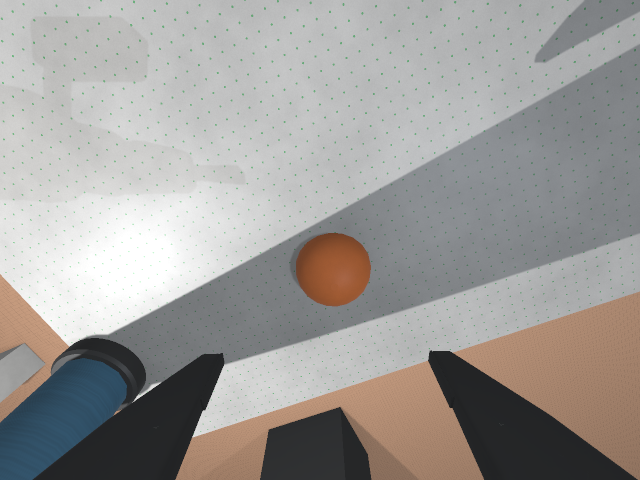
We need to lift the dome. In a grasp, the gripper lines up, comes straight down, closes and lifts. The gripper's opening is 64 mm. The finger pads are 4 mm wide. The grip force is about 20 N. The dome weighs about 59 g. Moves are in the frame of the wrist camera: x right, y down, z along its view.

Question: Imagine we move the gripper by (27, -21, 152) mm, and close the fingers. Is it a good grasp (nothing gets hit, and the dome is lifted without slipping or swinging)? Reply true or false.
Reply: false
